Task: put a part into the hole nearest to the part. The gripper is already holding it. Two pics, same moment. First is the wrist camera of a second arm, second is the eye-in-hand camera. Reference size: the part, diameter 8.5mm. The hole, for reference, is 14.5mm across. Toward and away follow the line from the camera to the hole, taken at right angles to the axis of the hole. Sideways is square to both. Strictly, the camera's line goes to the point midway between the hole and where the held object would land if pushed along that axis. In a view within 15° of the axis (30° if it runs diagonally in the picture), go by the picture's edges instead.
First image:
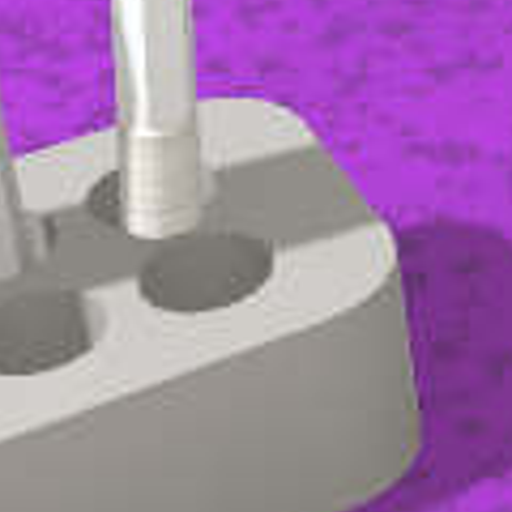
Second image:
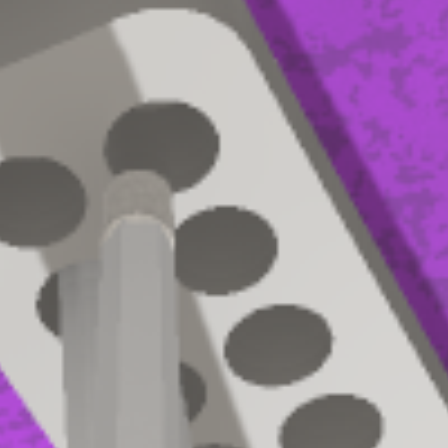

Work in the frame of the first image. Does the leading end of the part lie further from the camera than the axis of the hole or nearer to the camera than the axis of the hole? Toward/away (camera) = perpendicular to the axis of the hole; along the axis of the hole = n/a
further
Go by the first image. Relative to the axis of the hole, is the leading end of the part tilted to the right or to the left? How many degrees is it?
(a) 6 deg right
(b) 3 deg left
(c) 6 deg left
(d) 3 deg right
c
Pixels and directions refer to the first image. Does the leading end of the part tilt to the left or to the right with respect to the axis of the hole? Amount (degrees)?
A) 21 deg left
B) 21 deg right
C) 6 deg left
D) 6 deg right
C
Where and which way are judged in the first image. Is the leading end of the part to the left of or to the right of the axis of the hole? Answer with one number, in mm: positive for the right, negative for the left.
-3.6
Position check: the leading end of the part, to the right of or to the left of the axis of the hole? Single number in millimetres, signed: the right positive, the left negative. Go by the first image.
-3.6
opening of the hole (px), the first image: [206, 271]
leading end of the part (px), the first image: [162, 225]
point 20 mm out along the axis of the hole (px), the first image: [179, 118]
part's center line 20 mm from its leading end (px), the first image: [154, 63]
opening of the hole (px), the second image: [161, 148]
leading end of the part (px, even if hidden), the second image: [138, 195]
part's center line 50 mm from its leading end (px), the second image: [137, 405]
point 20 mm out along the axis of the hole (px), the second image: [175, 231]
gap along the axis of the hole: 4.4 mm
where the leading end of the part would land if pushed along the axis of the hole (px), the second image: [136, 178]
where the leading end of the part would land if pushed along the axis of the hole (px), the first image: [168, 258]
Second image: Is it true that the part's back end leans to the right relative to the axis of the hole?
no
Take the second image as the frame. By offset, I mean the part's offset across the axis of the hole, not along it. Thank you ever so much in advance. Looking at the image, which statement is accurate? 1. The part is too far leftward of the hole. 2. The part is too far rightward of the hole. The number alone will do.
1
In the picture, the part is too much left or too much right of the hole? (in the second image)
Too much left
